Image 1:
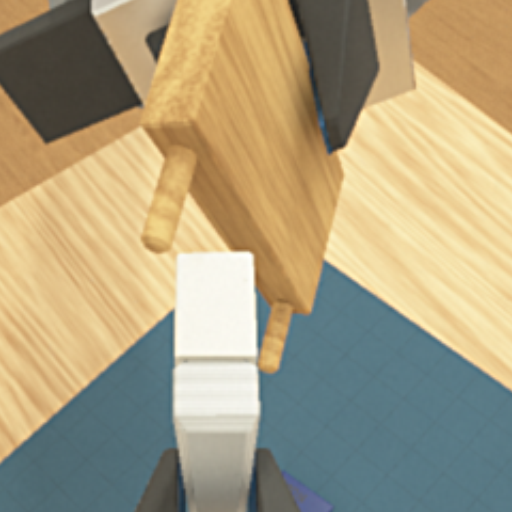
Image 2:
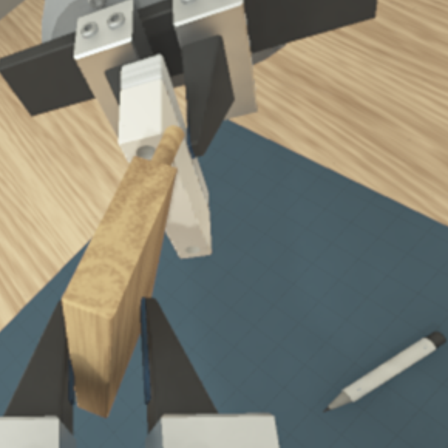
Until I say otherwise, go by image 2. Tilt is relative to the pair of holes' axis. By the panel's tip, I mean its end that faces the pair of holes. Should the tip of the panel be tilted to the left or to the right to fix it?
The tip should be tilted to the left.
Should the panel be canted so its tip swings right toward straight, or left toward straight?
Left
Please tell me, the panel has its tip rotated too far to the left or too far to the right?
Too far to the right.
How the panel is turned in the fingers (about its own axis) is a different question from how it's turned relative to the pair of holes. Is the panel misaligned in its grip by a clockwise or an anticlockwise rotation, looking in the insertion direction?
Clockwise
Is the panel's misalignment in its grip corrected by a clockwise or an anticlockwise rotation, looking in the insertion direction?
Anticlockwise
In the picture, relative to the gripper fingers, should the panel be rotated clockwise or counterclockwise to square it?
It should be rotated counterclockwise.
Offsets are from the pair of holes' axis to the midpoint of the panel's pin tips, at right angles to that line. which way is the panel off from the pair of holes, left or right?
left
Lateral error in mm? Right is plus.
-2.6 mm
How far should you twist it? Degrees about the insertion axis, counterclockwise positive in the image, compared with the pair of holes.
+21
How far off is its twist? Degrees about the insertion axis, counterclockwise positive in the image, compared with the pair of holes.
-21
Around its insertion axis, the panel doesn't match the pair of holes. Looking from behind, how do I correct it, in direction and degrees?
Counter-clockwise by 21°
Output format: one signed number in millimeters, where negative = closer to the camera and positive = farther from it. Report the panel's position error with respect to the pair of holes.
-6.1
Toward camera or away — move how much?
6.1 mm away from the camera.
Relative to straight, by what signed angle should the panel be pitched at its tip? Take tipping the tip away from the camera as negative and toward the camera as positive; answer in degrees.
+9°
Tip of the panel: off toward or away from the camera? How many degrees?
Away, 9°
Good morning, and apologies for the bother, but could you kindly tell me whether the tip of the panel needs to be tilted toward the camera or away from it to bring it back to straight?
Toward
